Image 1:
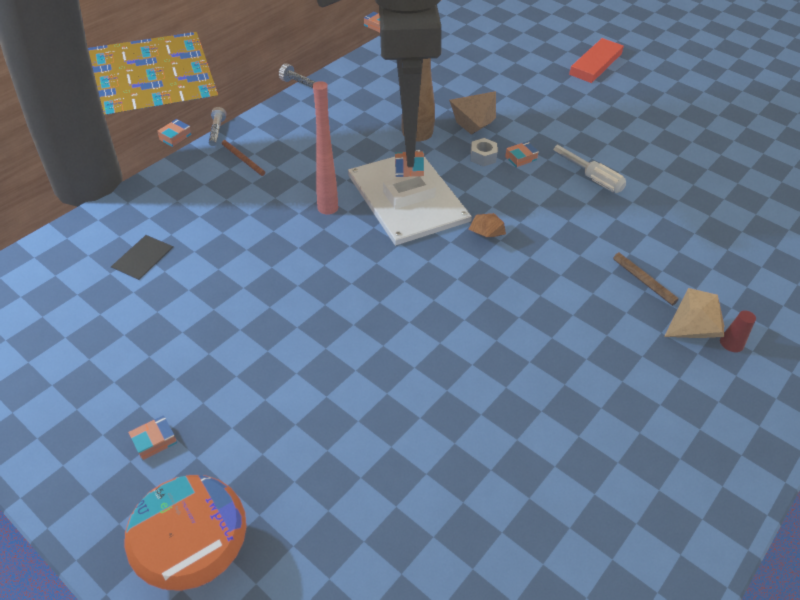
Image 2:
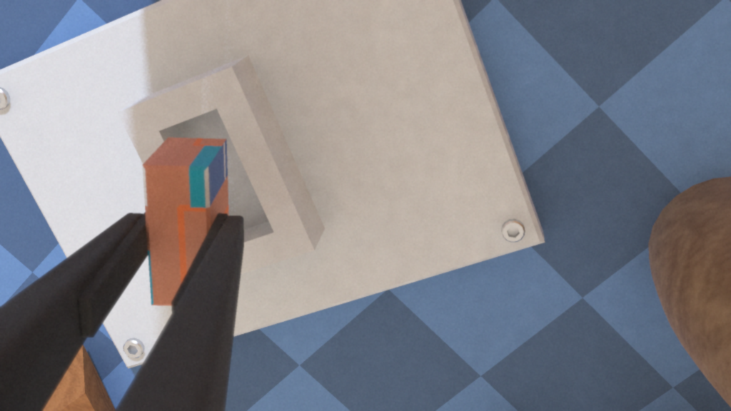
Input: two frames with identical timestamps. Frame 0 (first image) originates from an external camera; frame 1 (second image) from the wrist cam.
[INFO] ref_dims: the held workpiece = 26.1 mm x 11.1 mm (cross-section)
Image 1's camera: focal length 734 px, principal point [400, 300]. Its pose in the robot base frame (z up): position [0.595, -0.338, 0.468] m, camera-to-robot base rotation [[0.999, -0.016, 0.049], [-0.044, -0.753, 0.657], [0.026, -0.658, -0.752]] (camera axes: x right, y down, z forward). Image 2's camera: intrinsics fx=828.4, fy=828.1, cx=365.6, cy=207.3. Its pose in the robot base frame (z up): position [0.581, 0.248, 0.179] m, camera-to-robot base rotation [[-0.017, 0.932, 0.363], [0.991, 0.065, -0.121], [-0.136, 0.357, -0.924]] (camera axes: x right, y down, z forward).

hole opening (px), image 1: [409, 184]
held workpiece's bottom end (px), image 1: [409, 173]
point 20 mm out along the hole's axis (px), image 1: [410, 167]
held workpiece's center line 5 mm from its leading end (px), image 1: [409, 169]
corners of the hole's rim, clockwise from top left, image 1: [392, 184], [419, 176], [426, 184], [398, 193]
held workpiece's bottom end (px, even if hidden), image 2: [200, 202]
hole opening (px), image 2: [217, 182]
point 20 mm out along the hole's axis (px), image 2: [185, 217]
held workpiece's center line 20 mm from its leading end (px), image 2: [178, 238]
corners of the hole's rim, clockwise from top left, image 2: [158, 130], [216, 108], [274, 232], [217, 251]
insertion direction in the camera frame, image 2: [0.14, -0.36, 0.92]
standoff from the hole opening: 12 mm
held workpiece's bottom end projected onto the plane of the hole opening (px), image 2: [219, 181]
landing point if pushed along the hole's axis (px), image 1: [409, 184]
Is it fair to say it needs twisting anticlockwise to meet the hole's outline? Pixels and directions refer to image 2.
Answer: Yes
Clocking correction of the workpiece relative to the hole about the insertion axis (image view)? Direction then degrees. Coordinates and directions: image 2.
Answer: CCW 23 deg
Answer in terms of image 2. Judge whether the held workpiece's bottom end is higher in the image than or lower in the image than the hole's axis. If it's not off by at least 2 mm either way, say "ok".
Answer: ok
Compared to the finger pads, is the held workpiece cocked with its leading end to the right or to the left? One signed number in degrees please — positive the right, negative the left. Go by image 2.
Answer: 0
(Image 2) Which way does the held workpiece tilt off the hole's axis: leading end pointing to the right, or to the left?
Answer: left
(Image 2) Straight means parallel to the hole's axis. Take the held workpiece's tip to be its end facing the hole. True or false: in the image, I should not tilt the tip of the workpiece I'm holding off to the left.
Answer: True
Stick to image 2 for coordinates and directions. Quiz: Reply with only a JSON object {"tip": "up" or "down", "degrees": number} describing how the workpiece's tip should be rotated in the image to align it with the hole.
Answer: {"tip": "up", "degrees": 2}
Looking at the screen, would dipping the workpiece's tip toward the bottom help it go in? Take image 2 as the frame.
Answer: No
